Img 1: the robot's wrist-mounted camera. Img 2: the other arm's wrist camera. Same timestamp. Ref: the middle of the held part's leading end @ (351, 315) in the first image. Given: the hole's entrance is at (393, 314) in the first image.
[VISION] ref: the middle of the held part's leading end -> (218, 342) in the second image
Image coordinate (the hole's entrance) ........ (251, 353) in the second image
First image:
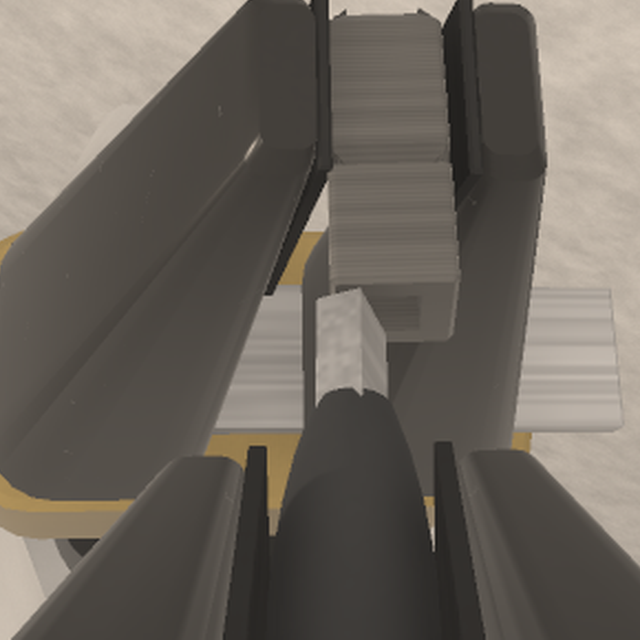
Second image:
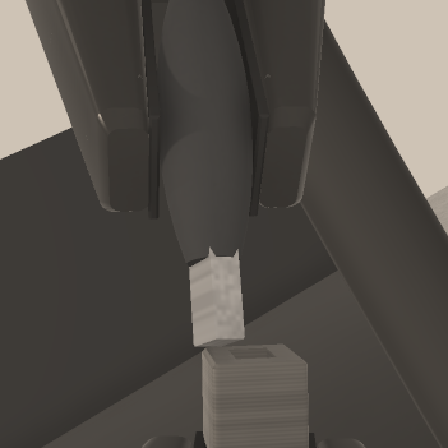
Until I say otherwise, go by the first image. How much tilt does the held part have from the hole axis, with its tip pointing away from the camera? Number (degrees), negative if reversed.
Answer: 16

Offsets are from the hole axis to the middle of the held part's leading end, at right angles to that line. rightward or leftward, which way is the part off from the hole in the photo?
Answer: leftward

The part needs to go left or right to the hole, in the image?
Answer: Right

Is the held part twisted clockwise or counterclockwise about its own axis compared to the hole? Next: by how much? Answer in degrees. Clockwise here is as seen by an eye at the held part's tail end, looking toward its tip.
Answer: counterclockwise, 20°

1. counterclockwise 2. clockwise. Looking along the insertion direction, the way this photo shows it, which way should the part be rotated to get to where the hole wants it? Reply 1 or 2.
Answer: 2

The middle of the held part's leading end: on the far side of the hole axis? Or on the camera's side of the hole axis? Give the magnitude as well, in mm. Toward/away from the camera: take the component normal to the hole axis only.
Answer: camera's side, 2.2 mm

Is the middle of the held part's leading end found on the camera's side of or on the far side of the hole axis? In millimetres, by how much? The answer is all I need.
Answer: camera's side, 2.2 mm

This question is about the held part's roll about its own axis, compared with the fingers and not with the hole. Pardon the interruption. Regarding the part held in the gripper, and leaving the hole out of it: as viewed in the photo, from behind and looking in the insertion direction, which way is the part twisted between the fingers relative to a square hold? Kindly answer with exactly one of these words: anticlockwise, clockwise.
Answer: anticlockwise

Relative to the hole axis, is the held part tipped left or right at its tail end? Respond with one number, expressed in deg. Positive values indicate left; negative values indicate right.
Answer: 1
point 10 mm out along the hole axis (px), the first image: (400, 449)
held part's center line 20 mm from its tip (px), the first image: (353, 572)
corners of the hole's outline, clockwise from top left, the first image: (366, 297), (422, 295), (420, 330), (366, 331)
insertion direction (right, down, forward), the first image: [-0.03, -0.82, 0.58]
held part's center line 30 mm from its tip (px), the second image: (200, 75)
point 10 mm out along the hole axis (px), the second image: (250, 254)
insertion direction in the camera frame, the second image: [0.02, 1.00, -0.02]
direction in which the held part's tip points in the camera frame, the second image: [0.08, 0.95, -0.29]
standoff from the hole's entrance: 0.9 mm
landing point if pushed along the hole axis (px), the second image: (219, 351)
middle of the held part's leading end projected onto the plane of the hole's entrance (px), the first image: (351, 303)
